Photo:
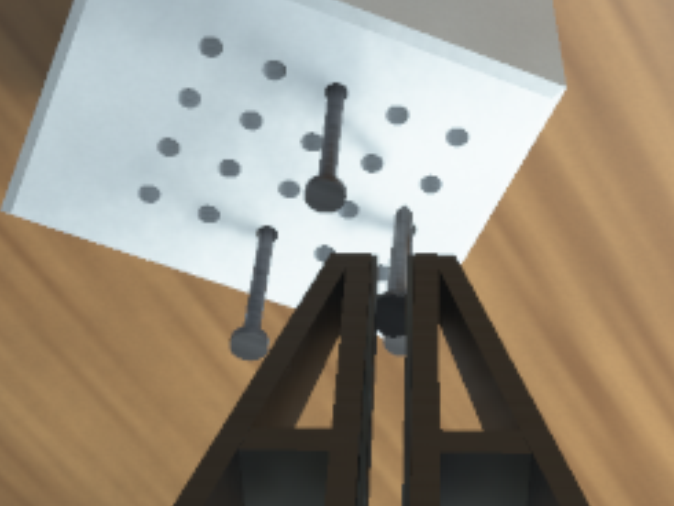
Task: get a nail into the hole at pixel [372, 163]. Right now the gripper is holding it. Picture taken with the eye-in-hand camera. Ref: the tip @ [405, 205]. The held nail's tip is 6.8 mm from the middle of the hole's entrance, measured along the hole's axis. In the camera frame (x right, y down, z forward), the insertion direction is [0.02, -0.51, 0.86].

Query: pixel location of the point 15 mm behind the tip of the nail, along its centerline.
[399, 258]
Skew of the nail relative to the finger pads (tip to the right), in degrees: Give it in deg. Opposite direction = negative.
1
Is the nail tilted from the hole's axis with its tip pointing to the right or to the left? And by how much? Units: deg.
2° right
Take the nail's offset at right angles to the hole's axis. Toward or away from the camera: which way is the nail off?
Away from the camera
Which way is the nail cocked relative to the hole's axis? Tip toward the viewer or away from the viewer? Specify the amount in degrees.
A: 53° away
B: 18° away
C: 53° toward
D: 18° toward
B
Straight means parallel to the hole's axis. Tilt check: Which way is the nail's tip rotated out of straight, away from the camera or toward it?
The tip is rotated 18° away from the camera.
